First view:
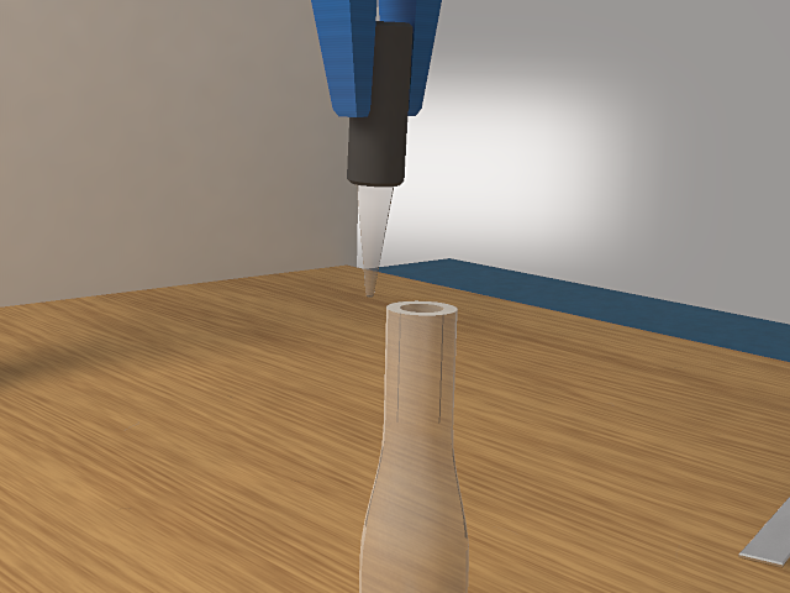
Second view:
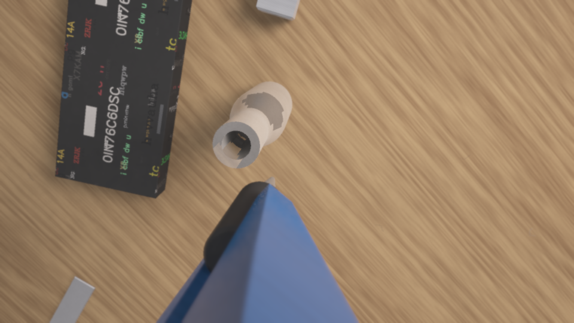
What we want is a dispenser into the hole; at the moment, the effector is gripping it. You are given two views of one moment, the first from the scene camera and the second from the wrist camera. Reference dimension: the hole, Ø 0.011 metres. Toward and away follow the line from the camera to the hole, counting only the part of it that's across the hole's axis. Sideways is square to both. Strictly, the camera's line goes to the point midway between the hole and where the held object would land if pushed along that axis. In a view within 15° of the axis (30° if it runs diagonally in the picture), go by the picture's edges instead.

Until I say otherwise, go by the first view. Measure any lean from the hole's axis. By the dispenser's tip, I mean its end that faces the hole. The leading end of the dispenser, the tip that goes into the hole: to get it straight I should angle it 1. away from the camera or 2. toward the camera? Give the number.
2
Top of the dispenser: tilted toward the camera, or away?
Toward
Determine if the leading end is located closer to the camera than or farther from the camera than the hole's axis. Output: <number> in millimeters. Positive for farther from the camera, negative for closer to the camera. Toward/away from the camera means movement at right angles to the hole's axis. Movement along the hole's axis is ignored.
13
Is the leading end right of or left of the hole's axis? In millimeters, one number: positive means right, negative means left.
-13
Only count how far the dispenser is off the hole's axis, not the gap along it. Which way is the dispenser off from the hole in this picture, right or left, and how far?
Left, 13 mm
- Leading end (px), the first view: (369, 296)
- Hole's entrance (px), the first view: (421, 308)
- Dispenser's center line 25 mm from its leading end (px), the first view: (374, 201)
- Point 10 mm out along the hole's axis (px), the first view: (423, 268)
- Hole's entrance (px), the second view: (236, 145)
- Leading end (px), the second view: (272, 179)
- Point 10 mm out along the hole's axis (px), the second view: (231, 151)
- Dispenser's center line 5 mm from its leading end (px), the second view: (270, 182)
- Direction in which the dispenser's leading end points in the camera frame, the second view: [0.10, -0.22, 0.97]
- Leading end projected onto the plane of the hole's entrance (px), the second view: (272, 179)
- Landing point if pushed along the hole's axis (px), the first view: (369, 296)
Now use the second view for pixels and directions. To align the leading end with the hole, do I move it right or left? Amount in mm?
18 mm left
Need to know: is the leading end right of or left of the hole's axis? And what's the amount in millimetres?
18 mm right
